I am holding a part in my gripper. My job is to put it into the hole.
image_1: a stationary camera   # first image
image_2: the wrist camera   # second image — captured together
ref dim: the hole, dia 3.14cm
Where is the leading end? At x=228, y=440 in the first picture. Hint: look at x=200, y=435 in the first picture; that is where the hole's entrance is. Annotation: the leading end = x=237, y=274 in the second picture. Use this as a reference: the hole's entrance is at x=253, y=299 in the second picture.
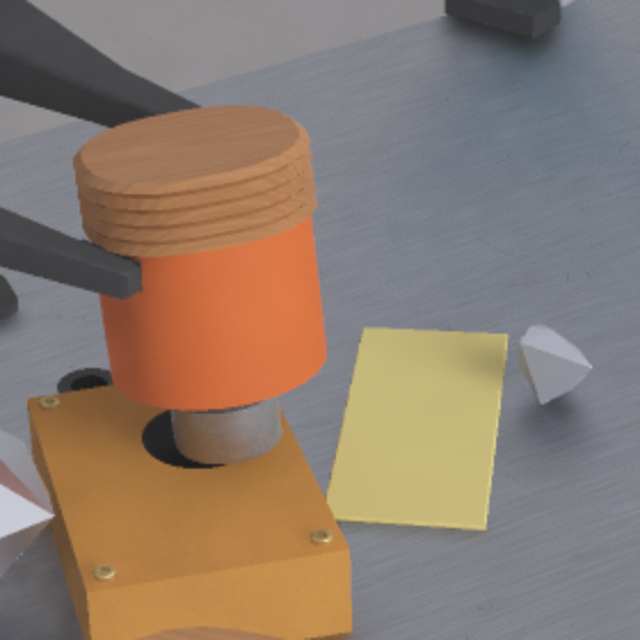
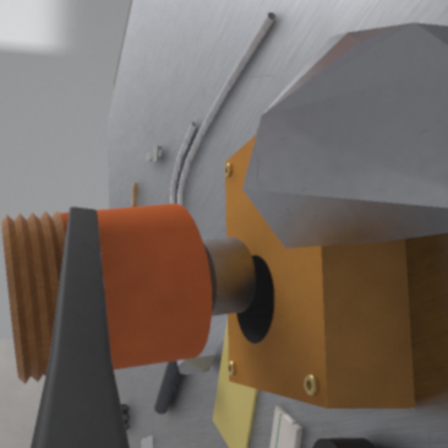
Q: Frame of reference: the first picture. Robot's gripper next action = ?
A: Tilt the part's back end 4 degrees right and 7 degrees closer to the camera, pivoting on its leading end. Shift the part 7 mm left and 8 mm farther from the camera. Then guide it straight in.
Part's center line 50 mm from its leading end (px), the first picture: x=205, y=264
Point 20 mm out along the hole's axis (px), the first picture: x=196, y=371
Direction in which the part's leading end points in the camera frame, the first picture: [0.17, 0.92, 0.35]
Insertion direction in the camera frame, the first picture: [0.11, 0.87, 0.48]
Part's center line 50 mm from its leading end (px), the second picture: x=105, y=289
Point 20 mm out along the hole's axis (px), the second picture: x=199, y=297
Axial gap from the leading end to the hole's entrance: 3 mm
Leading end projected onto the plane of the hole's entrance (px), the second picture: x=246, y=274
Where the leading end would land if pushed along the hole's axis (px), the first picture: x=229, y=451
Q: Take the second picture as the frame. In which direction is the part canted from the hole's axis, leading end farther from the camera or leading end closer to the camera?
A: Farther
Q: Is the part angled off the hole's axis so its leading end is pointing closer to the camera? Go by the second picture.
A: No
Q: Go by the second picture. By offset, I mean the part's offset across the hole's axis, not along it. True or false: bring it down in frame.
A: True
